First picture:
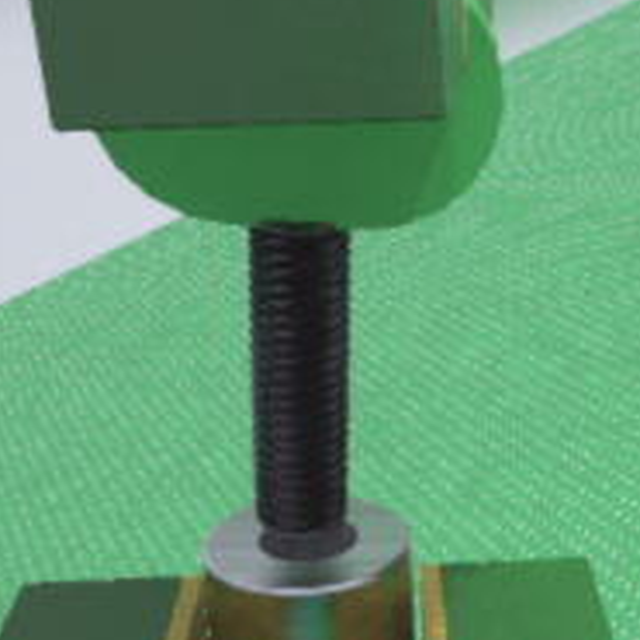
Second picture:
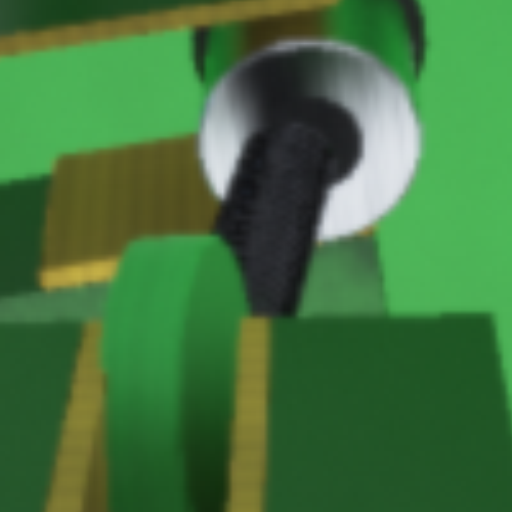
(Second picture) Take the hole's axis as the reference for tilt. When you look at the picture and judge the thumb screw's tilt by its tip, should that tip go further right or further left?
The tip should go further left.
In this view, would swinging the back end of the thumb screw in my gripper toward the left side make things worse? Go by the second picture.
Yes
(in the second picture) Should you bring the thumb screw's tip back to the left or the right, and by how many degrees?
The left, 9°
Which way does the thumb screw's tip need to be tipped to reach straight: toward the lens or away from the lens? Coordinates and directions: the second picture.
Away from the lens, by 4°.
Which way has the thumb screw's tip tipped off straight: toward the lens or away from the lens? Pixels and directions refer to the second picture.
Toward the lens, by 4°.
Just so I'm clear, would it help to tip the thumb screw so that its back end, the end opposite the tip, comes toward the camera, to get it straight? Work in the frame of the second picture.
Yes
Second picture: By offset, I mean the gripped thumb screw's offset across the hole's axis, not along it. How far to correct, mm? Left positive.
-1.8 mm
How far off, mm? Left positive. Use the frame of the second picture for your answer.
1.8 mm
